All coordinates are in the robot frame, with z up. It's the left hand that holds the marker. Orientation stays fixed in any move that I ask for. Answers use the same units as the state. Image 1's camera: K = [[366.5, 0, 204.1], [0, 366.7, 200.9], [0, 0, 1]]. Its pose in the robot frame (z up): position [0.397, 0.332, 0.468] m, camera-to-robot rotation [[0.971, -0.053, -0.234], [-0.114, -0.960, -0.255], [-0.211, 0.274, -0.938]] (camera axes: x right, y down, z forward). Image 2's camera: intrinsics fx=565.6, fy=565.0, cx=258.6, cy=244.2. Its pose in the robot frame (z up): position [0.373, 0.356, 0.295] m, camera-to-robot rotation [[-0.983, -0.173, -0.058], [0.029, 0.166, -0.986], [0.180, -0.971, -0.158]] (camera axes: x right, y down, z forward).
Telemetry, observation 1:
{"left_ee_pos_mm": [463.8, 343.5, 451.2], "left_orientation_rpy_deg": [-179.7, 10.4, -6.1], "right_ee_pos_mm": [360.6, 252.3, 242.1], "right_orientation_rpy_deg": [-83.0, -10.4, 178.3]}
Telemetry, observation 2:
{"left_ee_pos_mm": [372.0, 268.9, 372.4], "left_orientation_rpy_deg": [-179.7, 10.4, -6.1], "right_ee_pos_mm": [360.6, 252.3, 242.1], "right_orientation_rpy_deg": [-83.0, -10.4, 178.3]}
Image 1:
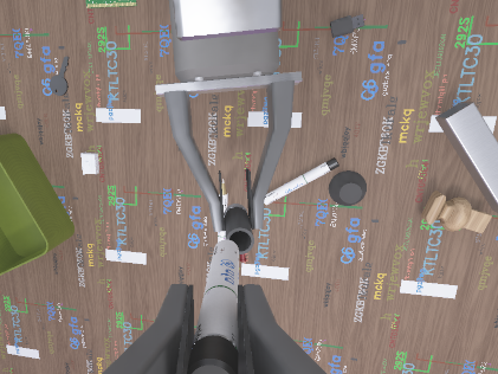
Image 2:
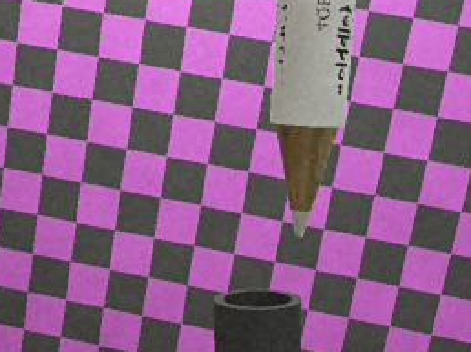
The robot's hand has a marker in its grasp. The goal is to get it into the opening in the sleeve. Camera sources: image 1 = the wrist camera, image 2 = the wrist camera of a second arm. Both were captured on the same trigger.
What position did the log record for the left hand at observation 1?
[463.8, 343.5, 451.2]
